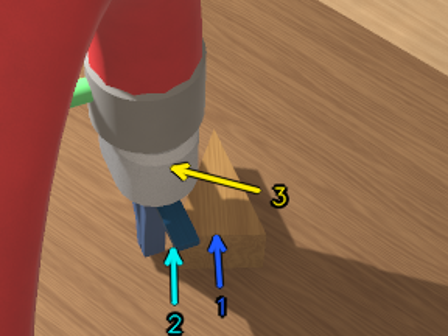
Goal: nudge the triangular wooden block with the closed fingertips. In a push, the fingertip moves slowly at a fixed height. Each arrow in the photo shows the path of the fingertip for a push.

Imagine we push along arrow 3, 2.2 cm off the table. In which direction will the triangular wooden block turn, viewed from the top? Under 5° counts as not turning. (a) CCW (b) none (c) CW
a
